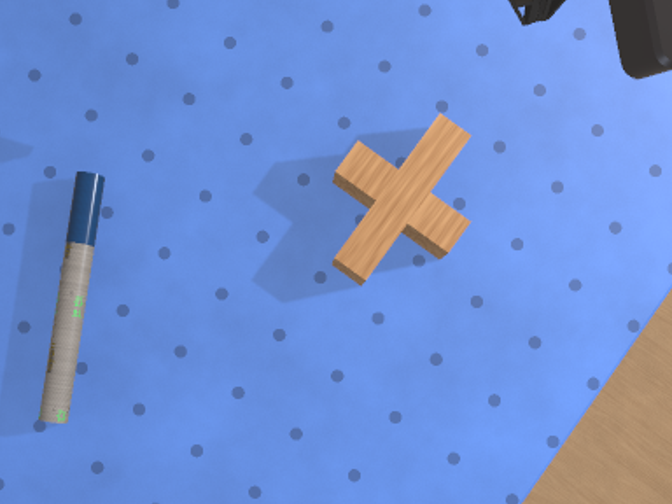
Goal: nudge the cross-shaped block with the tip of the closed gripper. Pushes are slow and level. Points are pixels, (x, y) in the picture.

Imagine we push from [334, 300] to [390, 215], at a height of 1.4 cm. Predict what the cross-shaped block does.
It slides along with almost no turn.

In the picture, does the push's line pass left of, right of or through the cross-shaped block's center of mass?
Through it

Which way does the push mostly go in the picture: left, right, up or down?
up
